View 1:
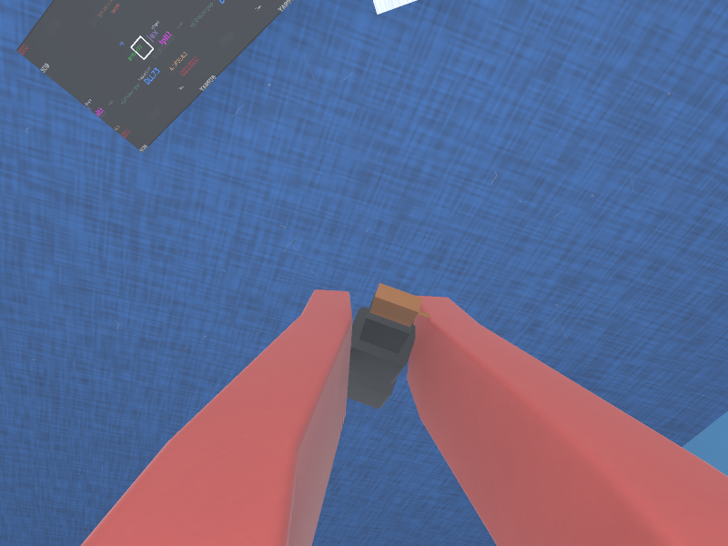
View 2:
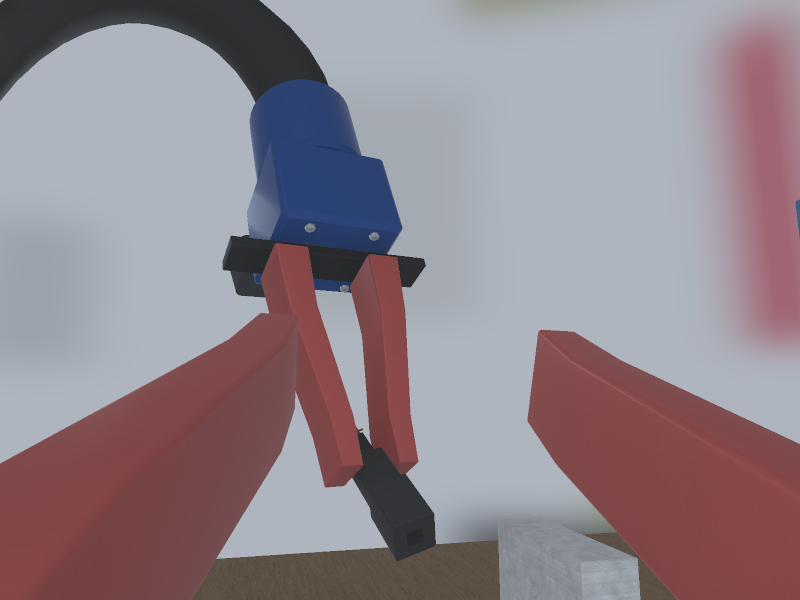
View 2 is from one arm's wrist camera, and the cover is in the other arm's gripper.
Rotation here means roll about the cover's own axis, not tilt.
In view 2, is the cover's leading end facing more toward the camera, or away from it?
toward
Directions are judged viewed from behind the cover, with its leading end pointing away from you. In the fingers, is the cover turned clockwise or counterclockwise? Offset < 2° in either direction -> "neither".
clockwise
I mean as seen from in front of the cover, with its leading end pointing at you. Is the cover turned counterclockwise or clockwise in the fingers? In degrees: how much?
counterclockwise, 18°
